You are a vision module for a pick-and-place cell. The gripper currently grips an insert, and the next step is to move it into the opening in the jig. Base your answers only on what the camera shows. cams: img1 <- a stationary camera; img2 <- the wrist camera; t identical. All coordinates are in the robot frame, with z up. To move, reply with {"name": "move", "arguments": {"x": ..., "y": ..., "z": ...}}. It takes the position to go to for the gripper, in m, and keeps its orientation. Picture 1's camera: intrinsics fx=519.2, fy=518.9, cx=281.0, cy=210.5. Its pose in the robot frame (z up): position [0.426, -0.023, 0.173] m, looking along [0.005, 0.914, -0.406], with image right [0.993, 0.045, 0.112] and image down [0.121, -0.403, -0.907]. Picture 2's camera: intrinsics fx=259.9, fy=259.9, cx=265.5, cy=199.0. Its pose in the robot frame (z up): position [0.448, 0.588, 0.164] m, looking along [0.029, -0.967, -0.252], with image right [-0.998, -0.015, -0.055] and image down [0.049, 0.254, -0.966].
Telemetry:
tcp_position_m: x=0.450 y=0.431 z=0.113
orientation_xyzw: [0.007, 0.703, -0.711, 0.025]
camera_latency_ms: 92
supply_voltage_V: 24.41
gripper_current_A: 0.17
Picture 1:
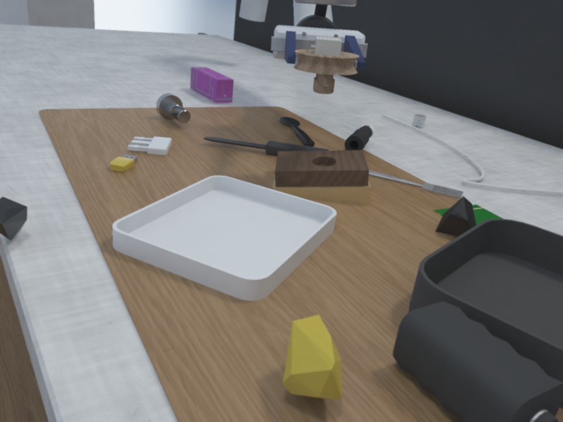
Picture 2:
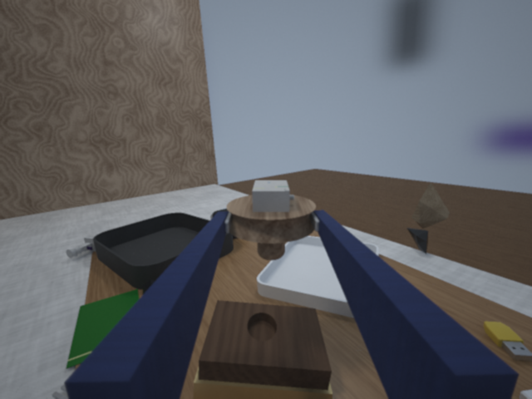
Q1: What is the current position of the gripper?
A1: x=0.450 y=0.431 z=0.113
